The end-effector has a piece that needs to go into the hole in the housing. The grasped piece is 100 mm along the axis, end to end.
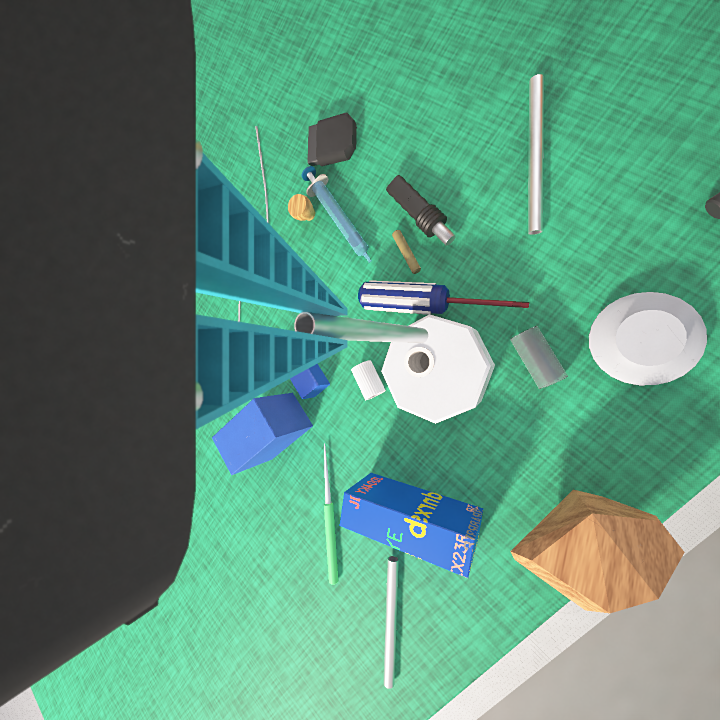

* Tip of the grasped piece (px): (421, 335)
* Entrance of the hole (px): (418, 362)
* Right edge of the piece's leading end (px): (428, 335)
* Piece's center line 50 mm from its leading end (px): (378, 331)
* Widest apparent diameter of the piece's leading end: 15 px
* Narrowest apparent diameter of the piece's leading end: 14 px
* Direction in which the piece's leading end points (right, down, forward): [0.54, -0.03, 0.84]
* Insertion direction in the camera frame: [0.44, -0.01, 0.90]
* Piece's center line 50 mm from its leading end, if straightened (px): (390, 328)
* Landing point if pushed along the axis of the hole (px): (434, 338)

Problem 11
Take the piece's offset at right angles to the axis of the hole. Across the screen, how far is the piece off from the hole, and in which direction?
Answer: 10.6 mm to the right

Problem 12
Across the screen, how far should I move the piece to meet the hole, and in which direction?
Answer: 10.6 mm to the left

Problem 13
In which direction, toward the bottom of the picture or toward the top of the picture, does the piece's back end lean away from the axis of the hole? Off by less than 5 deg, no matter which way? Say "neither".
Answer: neither

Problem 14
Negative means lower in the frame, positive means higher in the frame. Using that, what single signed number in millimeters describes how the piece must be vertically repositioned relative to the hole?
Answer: -15.2 mm

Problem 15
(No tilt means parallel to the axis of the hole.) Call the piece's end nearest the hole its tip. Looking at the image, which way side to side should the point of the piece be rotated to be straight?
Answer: Left
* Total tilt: 6.9 deg
